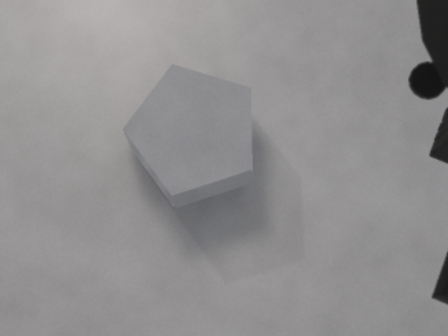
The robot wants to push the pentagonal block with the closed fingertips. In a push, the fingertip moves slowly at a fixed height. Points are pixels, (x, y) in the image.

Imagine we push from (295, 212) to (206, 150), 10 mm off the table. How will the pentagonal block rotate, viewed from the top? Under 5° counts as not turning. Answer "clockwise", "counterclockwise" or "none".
none
